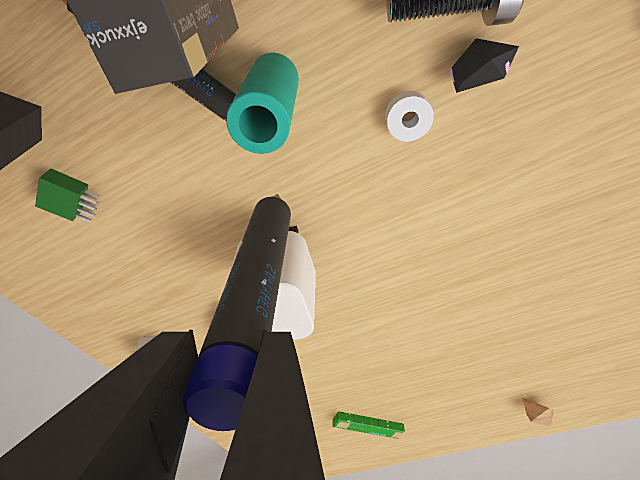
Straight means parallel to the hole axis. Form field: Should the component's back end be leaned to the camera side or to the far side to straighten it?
The back end should be leaned 9° to the far side.

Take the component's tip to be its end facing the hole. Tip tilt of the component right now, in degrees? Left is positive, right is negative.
-2°

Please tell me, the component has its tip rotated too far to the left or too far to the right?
Too far to the right.

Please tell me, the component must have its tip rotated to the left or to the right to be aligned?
To the left.

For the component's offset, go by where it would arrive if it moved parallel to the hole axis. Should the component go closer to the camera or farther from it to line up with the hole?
Closer

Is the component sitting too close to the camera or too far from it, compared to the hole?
Too far

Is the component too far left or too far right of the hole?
right

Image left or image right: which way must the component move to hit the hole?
Image left
